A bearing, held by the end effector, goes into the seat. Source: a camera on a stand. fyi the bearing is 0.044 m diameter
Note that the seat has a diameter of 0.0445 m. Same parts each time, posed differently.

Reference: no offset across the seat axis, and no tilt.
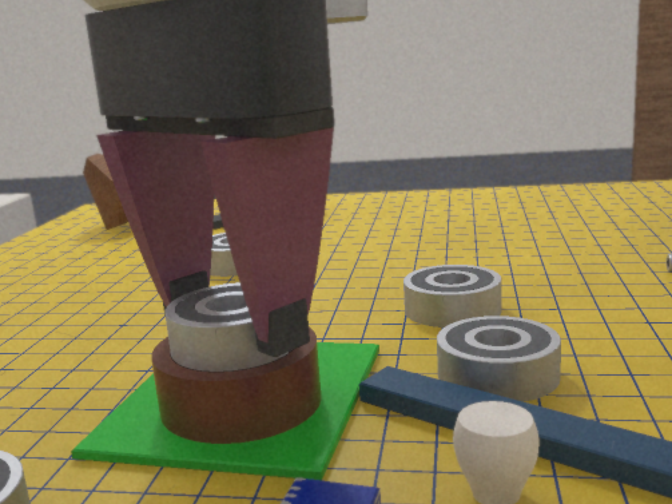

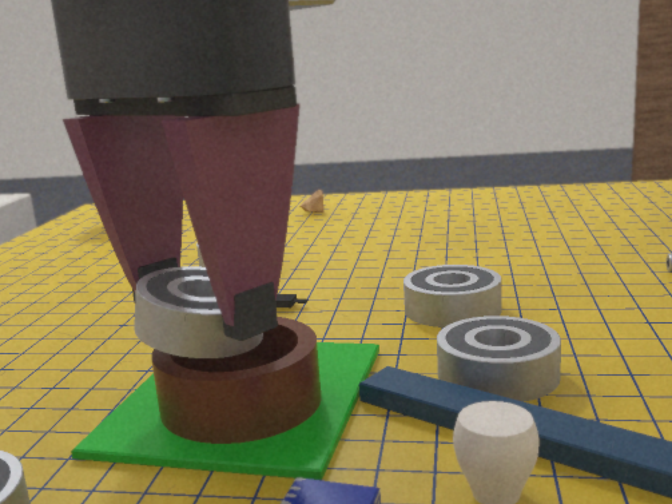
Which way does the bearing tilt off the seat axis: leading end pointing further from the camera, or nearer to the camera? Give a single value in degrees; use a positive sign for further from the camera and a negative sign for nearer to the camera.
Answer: 4
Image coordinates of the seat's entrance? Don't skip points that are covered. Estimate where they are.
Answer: [234, 344]

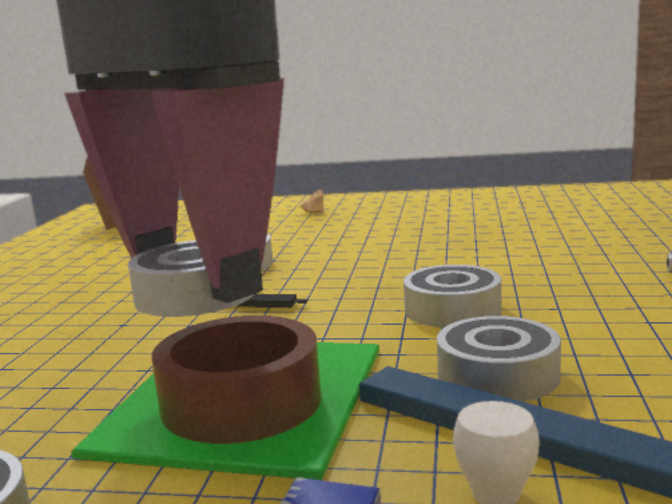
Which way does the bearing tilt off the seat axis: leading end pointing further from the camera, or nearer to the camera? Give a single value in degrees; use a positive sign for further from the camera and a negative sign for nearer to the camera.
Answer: -1
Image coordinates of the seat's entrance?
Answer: [234, 344]

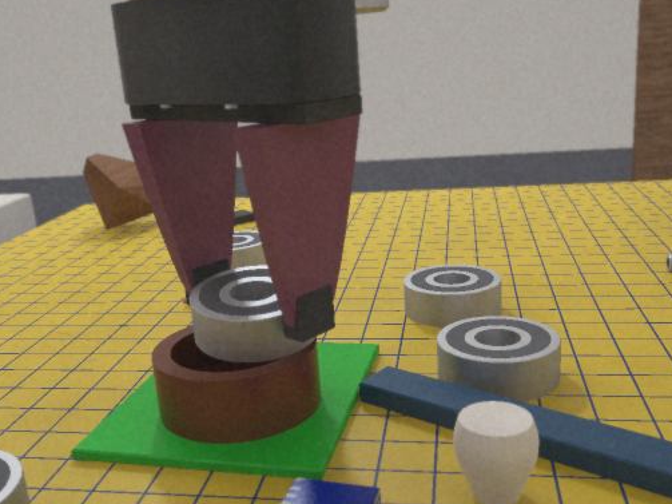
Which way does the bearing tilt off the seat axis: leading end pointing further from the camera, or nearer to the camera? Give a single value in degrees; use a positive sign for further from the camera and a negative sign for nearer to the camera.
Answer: 7
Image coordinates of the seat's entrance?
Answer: [234, 344]

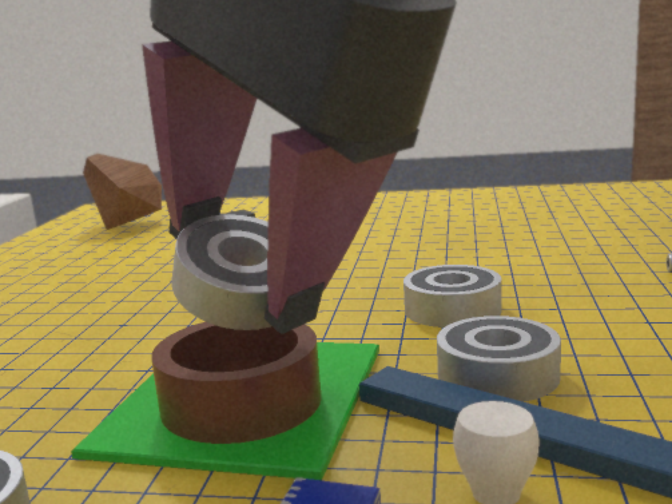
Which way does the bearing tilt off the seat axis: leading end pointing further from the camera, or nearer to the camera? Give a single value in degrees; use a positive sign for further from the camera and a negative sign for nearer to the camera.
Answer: 21
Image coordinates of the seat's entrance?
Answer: [234, 344]

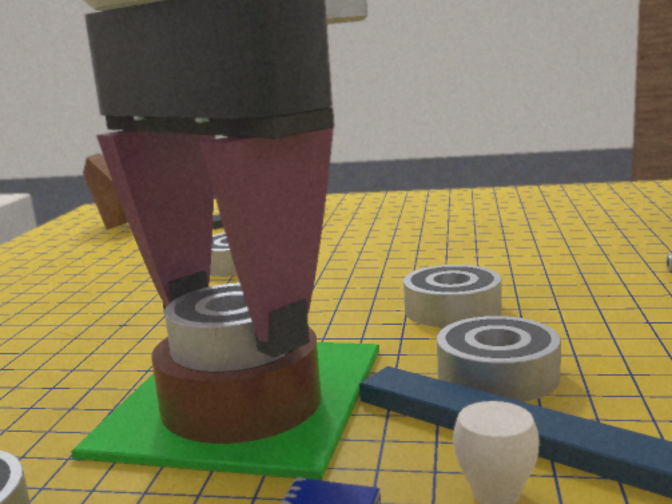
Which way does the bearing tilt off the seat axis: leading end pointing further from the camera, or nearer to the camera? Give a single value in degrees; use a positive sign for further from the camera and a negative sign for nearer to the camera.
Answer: 0
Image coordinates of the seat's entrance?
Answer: [234, 344]

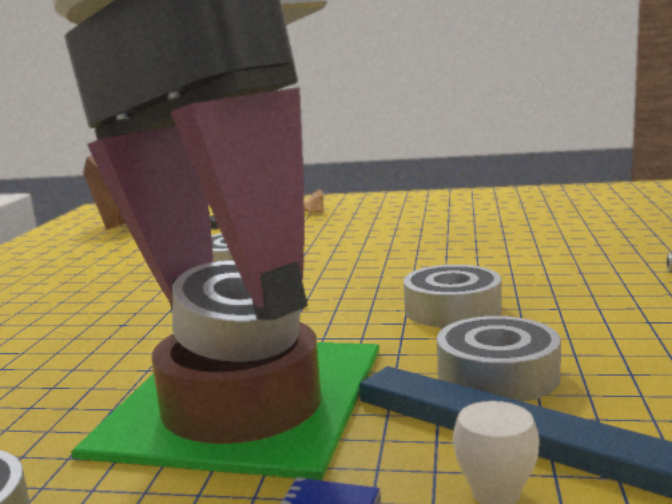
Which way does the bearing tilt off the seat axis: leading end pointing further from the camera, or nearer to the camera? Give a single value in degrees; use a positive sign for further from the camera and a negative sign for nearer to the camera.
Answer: 10
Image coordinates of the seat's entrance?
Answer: [234, 344]

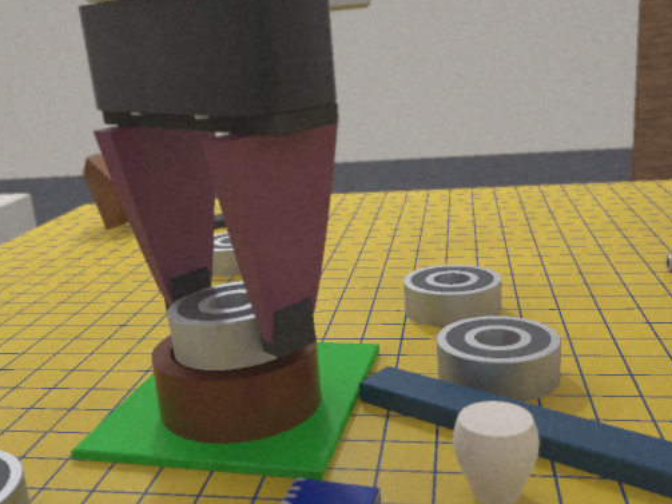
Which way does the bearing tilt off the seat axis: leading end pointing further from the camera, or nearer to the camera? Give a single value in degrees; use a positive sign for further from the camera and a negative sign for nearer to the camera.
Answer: -1
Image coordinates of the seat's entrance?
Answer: [234, 344]
